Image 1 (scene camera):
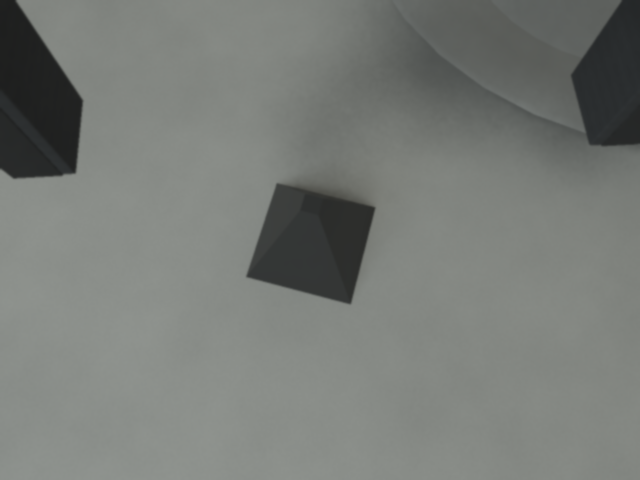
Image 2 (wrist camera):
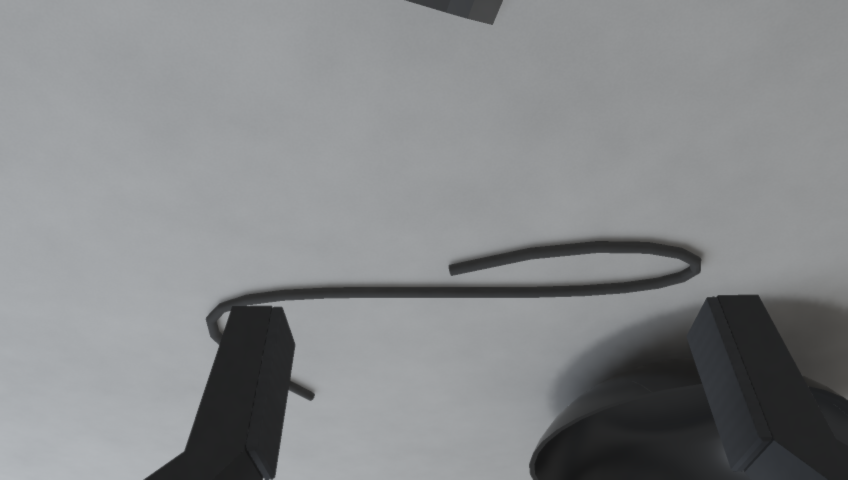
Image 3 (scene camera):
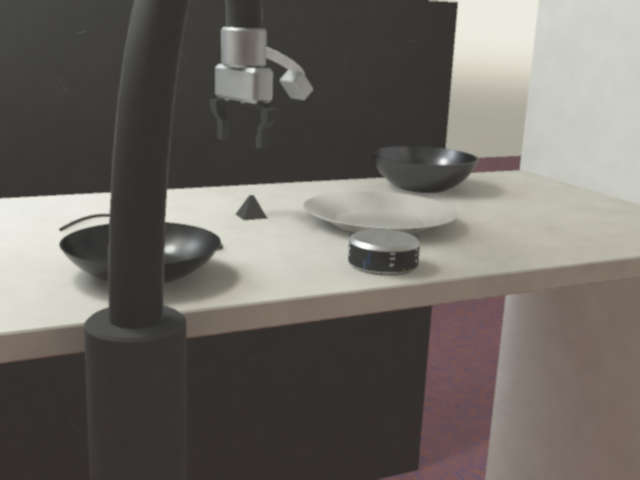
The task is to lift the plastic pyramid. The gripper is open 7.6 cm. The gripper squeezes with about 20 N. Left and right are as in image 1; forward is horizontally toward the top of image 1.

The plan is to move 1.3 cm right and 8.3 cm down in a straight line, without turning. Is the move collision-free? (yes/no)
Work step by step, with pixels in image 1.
Path of the gripper's tip: (332, 123) to (369, 276)
Height above the table: 11.0 cm to 2.7 cm
Nothing is in the way.
Answer: yes
